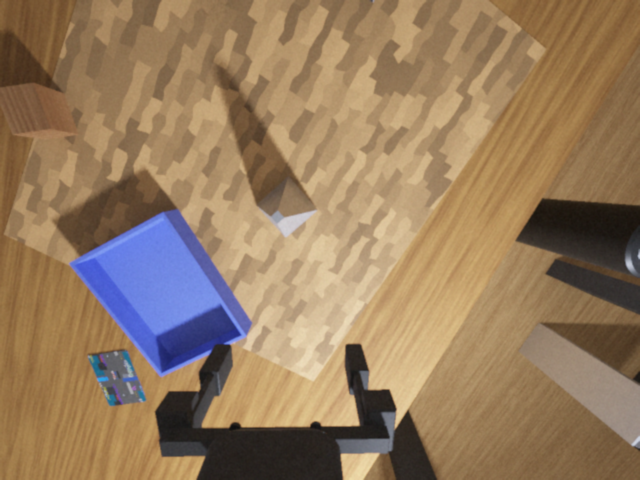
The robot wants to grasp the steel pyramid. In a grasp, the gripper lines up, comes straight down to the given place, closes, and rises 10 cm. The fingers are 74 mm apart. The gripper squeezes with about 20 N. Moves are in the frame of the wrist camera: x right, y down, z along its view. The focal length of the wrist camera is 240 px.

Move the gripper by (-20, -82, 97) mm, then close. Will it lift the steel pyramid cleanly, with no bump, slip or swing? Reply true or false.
false

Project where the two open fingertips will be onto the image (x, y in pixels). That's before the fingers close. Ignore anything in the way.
(246, 234) and (316, 235)

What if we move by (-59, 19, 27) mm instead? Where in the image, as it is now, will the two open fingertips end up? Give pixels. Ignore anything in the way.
(169, 363) and (265, 363)

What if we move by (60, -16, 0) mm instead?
(323, 330) and (434, 330)
